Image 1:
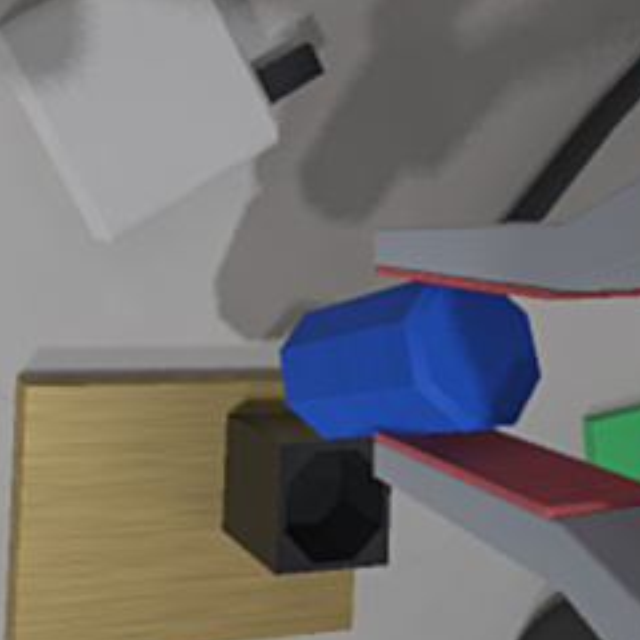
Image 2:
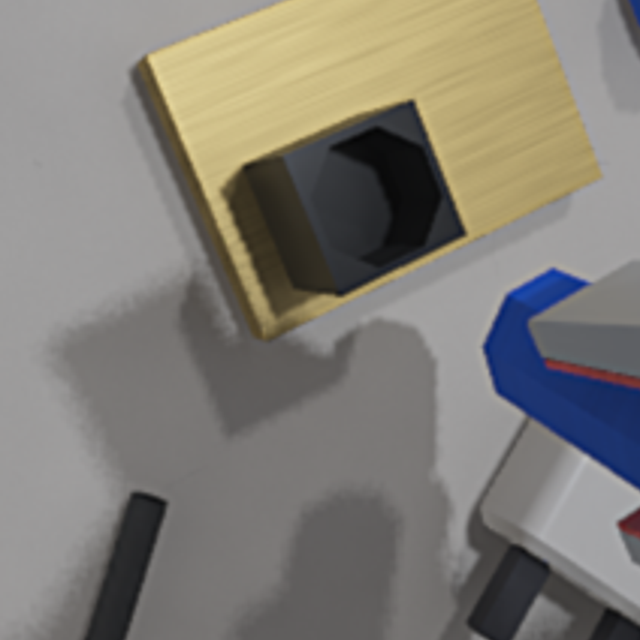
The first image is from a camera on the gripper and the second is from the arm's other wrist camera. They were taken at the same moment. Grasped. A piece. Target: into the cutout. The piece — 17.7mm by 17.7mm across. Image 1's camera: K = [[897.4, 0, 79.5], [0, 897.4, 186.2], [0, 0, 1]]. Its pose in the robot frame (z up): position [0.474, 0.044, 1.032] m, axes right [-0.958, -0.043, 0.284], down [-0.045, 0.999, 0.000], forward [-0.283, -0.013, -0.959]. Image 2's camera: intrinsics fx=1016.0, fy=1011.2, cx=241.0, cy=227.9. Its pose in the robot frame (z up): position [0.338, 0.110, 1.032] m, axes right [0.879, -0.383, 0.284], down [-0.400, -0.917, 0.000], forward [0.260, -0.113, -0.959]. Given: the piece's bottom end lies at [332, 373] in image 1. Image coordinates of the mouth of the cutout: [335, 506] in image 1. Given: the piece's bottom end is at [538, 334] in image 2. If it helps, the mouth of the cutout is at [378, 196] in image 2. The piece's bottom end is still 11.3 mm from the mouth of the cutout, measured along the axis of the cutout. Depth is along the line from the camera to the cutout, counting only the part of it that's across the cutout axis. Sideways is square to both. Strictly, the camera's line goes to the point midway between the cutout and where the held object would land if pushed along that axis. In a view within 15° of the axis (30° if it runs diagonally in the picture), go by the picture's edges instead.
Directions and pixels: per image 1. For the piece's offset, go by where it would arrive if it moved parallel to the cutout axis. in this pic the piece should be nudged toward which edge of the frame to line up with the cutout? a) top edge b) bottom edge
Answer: b
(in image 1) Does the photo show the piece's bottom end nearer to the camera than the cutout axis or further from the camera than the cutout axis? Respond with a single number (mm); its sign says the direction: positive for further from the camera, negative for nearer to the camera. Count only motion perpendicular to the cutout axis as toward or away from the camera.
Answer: -17.8
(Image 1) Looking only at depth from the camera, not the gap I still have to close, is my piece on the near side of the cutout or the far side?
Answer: It's on the near side.
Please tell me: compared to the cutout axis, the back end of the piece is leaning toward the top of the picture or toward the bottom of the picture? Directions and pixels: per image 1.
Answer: up
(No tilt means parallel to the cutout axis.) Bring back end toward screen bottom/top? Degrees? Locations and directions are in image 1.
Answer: Toward screen bottom, 15°
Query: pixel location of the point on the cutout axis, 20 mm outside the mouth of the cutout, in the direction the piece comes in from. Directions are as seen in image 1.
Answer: [415, 555]
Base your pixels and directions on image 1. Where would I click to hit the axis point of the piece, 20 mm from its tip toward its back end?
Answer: [419, 358]
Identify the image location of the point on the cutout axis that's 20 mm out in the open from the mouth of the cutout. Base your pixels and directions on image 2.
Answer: [449, 191]
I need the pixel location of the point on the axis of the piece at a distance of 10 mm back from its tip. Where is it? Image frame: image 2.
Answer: [591, 364]
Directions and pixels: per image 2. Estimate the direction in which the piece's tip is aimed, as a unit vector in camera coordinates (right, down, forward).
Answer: [-0.38, -0.26, 0.89]
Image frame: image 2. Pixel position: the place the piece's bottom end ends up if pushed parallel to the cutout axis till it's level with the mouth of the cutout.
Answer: [493, 326]
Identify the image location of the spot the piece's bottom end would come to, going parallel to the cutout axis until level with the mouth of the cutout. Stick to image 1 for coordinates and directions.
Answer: [292, 359]
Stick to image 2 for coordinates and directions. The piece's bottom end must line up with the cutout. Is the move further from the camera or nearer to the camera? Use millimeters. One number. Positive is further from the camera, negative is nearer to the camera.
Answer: -18.7
